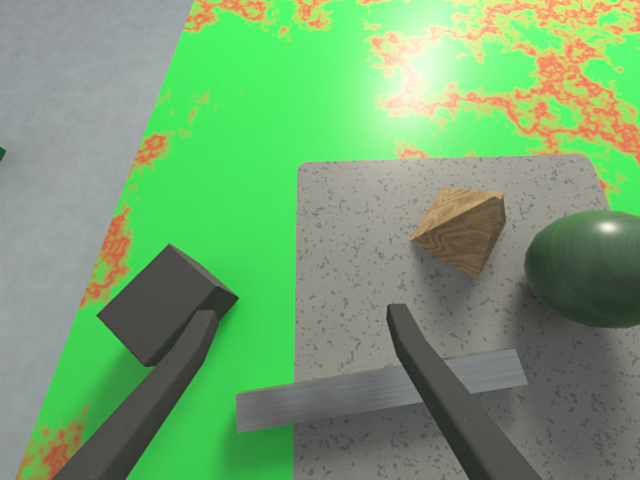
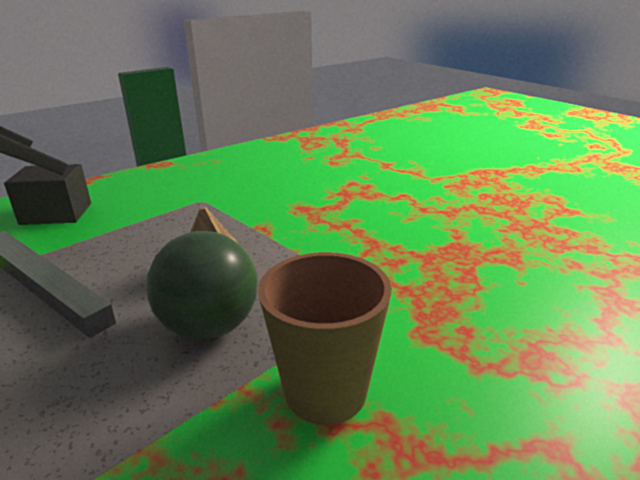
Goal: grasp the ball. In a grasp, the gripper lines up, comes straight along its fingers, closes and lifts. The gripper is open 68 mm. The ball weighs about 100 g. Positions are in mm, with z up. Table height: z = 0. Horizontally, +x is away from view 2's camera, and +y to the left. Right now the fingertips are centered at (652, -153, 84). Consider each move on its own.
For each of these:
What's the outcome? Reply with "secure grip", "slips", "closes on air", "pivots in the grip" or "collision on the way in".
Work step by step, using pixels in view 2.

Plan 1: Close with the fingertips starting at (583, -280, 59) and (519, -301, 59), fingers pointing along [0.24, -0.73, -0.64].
Open fingertips: (193, 225) and (206, 278)
Their height above the table: 59 mm
Way in: clear.
The fingers overlap it by 16 mm from their tips.
They meet a corner or a slope.
That's too steep for friction to hold.
Answer: slips

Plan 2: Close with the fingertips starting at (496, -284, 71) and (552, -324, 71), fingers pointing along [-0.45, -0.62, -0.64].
Open fingertips: (161, 282) and (253, 230)
Their height above the table: 71 mm
Way in: clear.
Between the pads: nothing. They close 7 mm to the side of it.
Answer: closes on air
